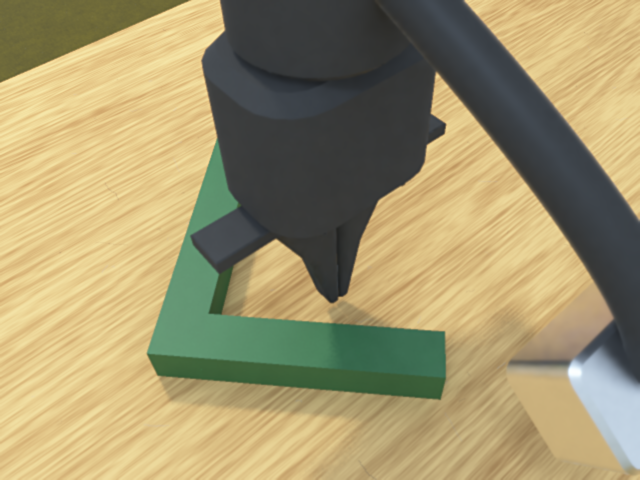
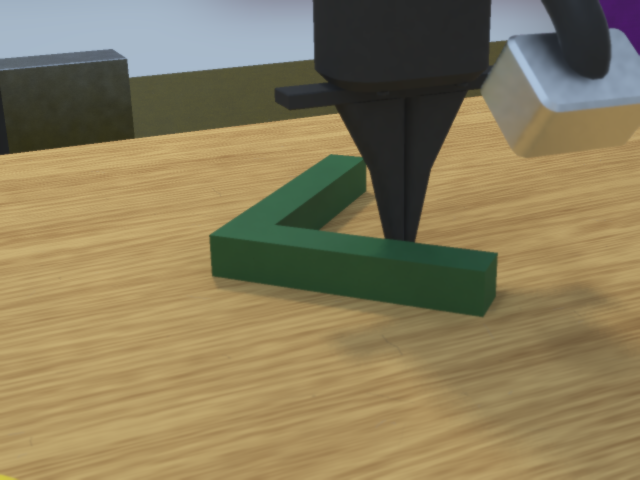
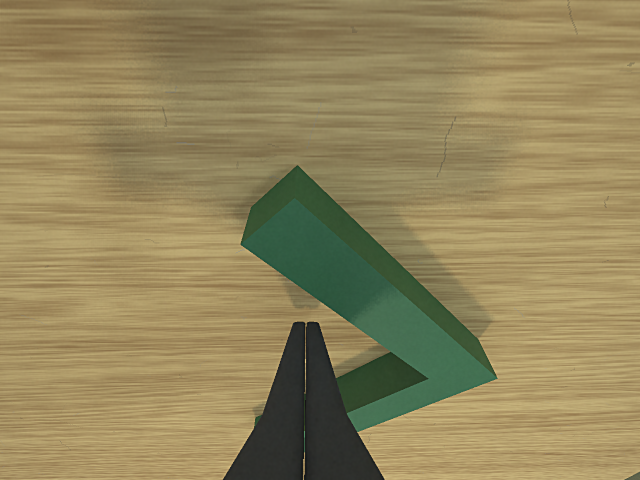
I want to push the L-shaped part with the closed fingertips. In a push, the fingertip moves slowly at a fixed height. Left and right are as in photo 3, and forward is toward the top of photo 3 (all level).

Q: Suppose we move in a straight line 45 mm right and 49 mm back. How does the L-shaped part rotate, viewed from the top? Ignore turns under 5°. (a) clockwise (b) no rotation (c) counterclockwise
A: b

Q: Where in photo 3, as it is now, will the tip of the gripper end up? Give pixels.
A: (402, 390)

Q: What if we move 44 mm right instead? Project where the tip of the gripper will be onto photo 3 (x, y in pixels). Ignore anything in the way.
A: (420, 326)

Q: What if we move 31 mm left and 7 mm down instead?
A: (227, 315)

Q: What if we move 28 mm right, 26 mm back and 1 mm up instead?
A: (372, 367)

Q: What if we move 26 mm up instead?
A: (304, 397)
